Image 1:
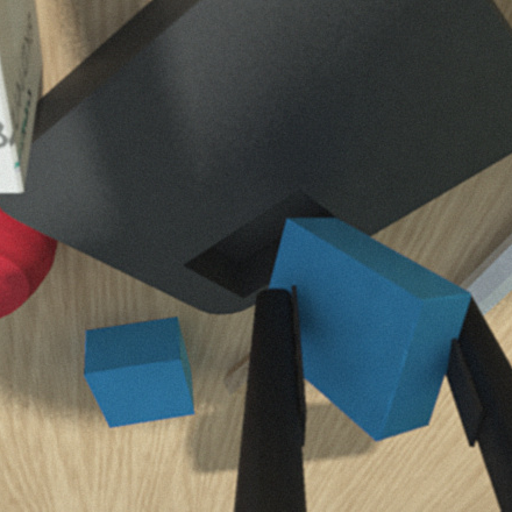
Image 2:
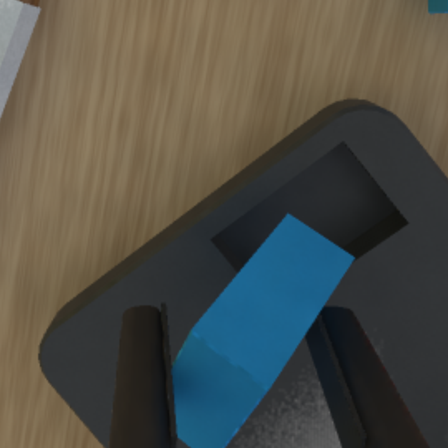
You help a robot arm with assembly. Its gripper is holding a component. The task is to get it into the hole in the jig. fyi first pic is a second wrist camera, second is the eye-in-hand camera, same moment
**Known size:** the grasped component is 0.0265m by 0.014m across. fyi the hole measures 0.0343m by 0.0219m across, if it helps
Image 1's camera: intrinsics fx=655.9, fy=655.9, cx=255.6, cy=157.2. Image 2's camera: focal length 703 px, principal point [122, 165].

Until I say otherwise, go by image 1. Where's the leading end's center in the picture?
[295, 275]

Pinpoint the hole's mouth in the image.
[269, 248]

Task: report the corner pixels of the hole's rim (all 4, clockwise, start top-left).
[182, 265], [299, 188], [355, 231], [243, 298]

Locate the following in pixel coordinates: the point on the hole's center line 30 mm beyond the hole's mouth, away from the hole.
[292, 369]

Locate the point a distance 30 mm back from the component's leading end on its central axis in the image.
[401, 350]

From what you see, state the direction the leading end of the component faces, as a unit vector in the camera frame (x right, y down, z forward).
[-0.58, -0.30, 0.76]

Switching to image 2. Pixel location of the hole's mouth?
[307, 231]

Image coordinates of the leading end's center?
[293, 277]

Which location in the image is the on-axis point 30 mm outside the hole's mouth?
[327, 281]

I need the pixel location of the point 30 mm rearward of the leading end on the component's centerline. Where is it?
[218, 379]

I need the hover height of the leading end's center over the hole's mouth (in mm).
12.2 mm

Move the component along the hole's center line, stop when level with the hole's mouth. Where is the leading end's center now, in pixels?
[288, 257]

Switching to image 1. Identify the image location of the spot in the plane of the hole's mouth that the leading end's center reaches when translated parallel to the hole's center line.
[285, 230]

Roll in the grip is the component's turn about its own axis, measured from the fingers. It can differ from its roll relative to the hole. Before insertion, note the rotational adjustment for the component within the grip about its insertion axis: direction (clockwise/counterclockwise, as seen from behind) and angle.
Counterclockwise, 16°

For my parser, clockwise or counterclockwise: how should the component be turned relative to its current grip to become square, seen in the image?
counterclockwise

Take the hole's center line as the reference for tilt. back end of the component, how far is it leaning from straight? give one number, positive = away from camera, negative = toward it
-17°

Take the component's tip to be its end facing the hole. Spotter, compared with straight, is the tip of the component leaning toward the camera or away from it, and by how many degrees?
Away from the camera, 17°

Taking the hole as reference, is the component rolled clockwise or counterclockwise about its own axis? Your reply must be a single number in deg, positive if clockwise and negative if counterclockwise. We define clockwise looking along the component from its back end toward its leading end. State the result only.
-25

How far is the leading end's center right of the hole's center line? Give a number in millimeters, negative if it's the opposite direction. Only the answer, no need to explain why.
4.5

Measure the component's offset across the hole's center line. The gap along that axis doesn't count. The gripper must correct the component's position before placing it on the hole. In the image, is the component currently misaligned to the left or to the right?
To the right

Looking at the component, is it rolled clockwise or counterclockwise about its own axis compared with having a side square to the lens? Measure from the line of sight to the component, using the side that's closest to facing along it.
Counterclockwise

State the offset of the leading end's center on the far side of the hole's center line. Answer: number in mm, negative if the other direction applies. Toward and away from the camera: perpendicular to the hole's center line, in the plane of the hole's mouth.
-5.2

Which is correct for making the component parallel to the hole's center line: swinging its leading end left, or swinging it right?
Right

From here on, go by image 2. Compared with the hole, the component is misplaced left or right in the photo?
Left

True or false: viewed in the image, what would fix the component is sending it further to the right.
True
